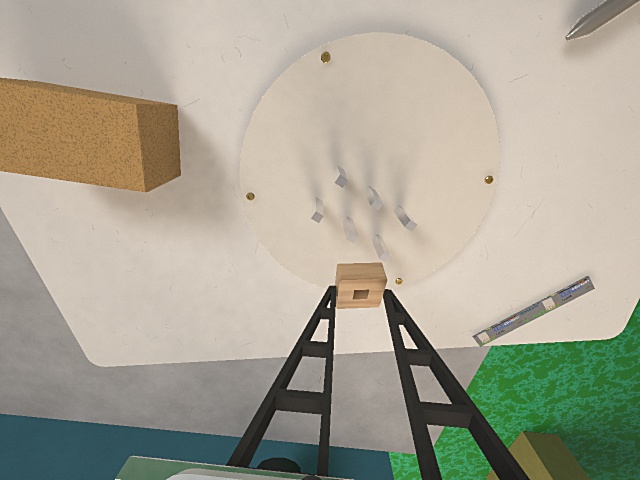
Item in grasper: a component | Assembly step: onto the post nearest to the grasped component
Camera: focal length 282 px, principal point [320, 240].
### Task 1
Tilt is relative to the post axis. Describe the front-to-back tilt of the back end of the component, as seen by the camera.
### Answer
Leaning away from the camera

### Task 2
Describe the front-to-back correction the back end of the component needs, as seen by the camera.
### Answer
Leaning toward the camera

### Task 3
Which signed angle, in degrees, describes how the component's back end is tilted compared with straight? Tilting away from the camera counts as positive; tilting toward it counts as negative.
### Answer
+17°

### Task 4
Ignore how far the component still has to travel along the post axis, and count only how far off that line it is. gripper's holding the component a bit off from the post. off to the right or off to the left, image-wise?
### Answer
to the left

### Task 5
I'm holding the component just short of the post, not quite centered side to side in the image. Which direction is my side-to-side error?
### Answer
Leftward.

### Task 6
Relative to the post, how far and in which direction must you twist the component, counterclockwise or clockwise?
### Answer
Twist it 31° clockwise.

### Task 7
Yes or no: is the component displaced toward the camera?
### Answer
No

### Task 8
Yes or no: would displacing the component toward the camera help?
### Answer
Yes
